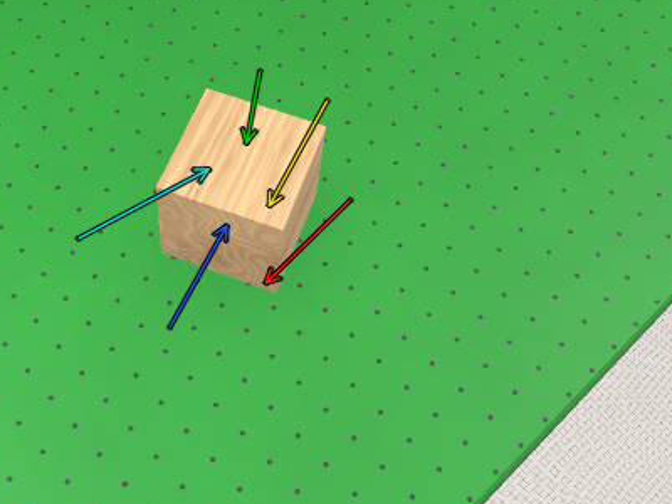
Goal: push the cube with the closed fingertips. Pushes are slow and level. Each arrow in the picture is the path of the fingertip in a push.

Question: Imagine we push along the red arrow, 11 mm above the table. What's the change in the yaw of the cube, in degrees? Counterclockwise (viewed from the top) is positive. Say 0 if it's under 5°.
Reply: -19
